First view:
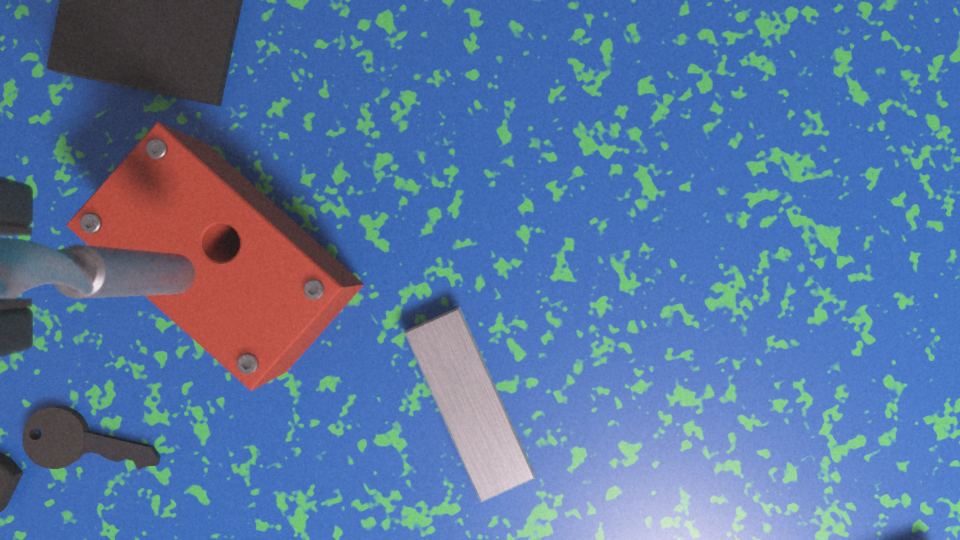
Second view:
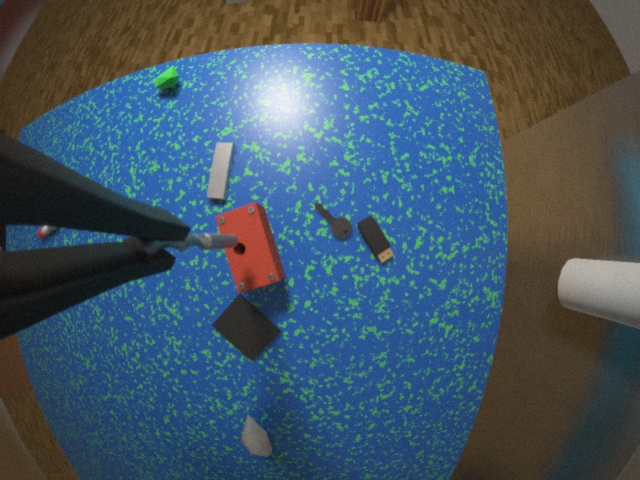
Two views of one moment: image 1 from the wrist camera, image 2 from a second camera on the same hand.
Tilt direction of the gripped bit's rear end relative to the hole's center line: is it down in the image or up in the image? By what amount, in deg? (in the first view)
Up, 1°

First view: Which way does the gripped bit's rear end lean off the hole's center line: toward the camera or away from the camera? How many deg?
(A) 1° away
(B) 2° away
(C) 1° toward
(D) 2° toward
D

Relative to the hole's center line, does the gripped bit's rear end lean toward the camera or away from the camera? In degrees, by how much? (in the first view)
Toward, 2°

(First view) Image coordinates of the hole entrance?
[220, 242]

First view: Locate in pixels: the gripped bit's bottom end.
[176, 273]

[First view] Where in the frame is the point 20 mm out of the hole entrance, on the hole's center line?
[191, 240]

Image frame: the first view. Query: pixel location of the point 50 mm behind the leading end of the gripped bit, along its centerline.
[63, 271]

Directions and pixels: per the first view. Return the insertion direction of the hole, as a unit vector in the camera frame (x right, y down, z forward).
[0.01, 0.00, 1.00]

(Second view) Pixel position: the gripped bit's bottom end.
[232, 241]

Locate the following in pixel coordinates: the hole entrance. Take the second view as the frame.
[239, 249]

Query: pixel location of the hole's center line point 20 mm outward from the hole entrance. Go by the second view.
[231, 250]

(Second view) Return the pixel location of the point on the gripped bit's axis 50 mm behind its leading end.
[200, 241]

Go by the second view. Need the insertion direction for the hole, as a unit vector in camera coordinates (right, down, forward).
[-0.01, 0.00, 1.00]

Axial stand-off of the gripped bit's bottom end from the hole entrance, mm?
29.3 mm

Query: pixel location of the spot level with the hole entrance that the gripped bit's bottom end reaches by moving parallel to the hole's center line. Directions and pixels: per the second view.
[244, 240]

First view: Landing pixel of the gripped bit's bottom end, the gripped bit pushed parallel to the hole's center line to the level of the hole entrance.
[220, 272]
